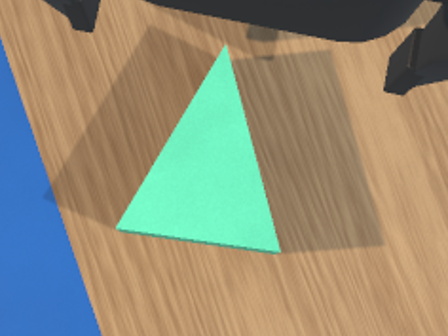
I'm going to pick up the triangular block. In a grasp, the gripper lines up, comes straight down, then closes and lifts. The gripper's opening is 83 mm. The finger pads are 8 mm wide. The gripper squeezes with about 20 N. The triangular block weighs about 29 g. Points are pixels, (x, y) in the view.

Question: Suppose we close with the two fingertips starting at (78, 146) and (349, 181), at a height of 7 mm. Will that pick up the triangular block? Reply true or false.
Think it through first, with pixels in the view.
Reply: Way in: clear.
The fingers overlap it by 17 mm from their tips.
Width at the pads: 30 mm
Once gripped, the pads press on it about 20° from head-on.
Weight: about 29 g
Center of mass: (206, 177), 5 mm horizontally from the middle of where it's gripped
The pads can hold that.
Answer: true
